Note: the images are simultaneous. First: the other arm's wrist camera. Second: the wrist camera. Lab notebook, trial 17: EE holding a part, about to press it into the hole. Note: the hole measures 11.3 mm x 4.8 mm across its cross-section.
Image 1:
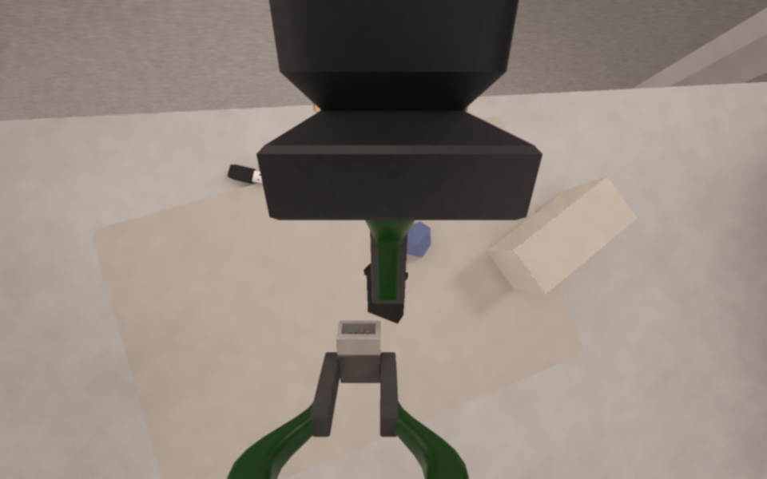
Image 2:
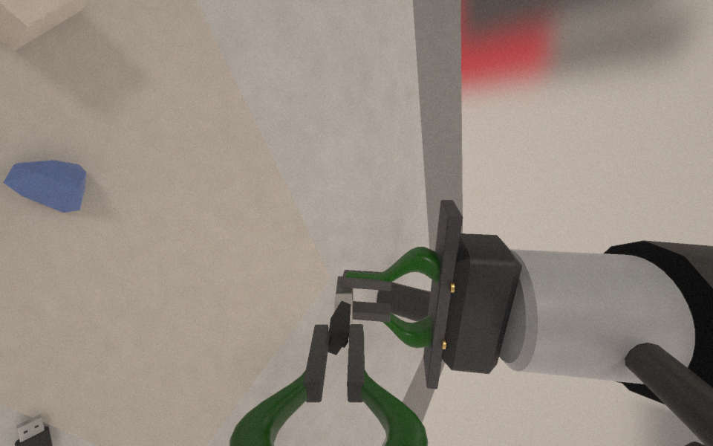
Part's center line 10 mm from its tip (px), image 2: [339, 328]
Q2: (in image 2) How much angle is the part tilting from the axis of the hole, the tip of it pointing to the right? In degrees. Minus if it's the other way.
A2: 0
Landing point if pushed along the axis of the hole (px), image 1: [385, 327]
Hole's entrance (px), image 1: [358, 328]
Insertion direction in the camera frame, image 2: [0.01, -0.39, 0.92]
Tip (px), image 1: [385, 314]
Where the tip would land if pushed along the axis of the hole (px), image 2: [341, 302]
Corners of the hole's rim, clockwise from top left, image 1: [342, 323], [375, 323], [375, 334], [340, 334]
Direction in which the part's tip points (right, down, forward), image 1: [0.00, 0.88, 0.48]
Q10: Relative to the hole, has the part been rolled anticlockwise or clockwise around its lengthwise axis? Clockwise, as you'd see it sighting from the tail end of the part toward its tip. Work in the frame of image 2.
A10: Clockwise
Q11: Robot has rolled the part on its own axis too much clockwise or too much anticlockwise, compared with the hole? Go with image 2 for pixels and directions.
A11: clockwise
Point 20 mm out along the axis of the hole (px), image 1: [355, 281]
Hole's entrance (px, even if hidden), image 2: [343, 317]
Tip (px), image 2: [340, 310]
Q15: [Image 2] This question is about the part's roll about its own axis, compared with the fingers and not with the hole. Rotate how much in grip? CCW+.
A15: +28°
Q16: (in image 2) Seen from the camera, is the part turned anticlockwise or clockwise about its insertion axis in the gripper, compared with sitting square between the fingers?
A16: Clockwise
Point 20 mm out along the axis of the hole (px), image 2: [340, 352]
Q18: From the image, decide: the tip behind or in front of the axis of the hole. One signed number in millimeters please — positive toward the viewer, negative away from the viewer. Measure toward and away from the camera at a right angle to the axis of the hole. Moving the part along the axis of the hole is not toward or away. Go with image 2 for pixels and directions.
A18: 8.9
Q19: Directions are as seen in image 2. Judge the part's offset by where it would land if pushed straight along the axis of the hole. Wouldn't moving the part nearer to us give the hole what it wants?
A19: No
